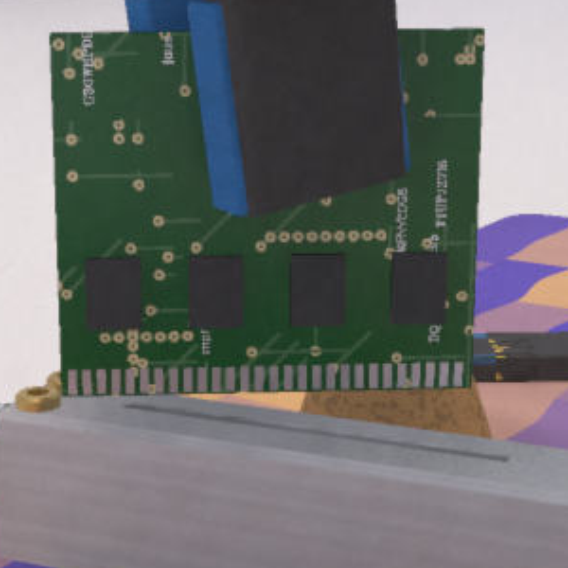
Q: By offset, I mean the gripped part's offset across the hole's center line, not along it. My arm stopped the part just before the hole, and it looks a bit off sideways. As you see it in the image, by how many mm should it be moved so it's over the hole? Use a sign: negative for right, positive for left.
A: -5.5 mm
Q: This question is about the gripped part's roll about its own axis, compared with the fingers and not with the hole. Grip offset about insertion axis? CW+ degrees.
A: +25.0°
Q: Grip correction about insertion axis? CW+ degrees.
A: -25.0°
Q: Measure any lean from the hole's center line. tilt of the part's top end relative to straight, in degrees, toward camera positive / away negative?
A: +1.5°
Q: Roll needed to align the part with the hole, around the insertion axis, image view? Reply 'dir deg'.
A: cw 27.8
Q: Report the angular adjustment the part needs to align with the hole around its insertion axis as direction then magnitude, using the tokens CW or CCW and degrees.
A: CW 27.8
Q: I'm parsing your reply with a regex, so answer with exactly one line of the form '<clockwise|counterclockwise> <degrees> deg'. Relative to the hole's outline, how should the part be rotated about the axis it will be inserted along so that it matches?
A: clockwise 27.8 deg
